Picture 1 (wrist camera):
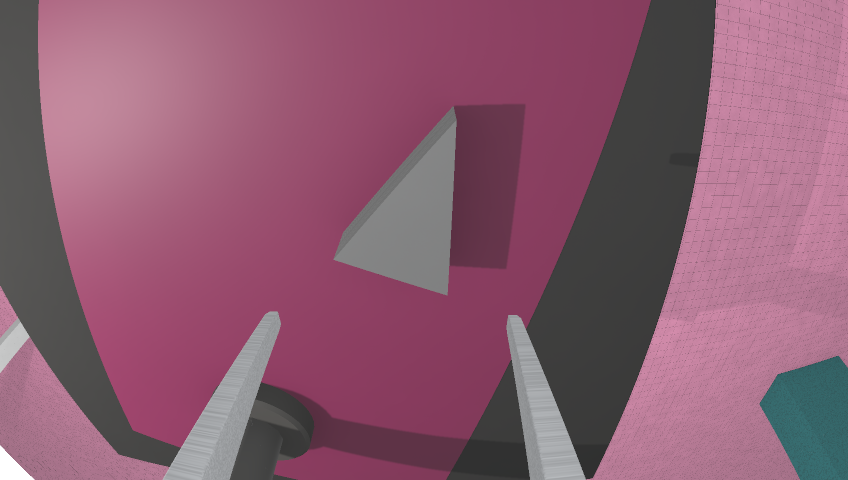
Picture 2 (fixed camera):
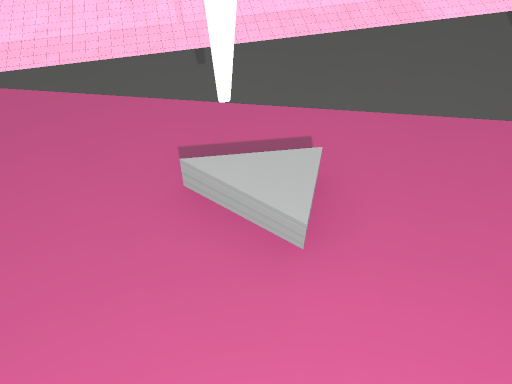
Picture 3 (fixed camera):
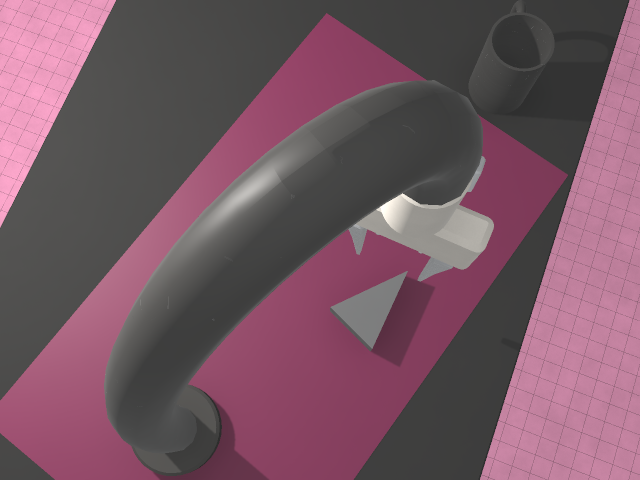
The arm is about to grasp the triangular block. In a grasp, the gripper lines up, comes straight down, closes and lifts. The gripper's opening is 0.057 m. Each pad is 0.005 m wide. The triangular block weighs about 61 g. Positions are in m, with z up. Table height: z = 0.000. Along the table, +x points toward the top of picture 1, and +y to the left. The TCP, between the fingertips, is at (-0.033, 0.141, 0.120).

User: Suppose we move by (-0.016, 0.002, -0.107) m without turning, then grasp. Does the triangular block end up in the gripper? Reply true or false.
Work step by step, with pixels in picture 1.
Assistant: Open fingertips: (347, 196) and (465, 195)
Their height above the table: 0.012 m
Way in: clear.
The fingers overlap it by 0.015 m from their tips.
Width at the pads: 0.035 m
Once gripped, the pads press on it about 20° from head-on.
Weight: about 61 g
Center of mass: (411, 218), 0.012 m horizontally from the middle of where it's gripped
The pads can hold that.
Answer: true

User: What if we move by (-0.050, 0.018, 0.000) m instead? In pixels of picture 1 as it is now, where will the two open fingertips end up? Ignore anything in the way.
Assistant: (263, 425) and (432, 436)

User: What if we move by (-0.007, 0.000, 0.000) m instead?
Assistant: (284, 338) and (503, 342)

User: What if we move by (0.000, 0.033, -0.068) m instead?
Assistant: (253, 202) and (393, 200)

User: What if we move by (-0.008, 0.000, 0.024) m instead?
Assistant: (259, 412) and (516, 421)
